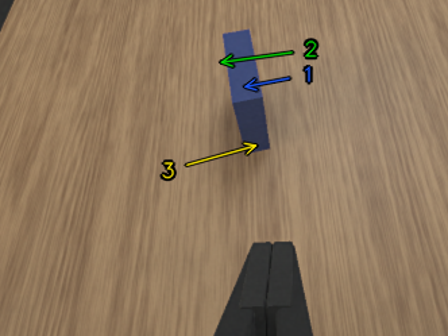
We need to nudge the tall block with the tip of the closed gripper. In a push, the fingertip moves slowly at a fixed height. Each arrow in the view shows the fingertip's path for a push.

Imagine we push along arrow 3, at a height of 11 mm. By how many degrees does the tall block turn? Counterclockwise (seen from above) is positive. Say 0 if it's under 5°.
22
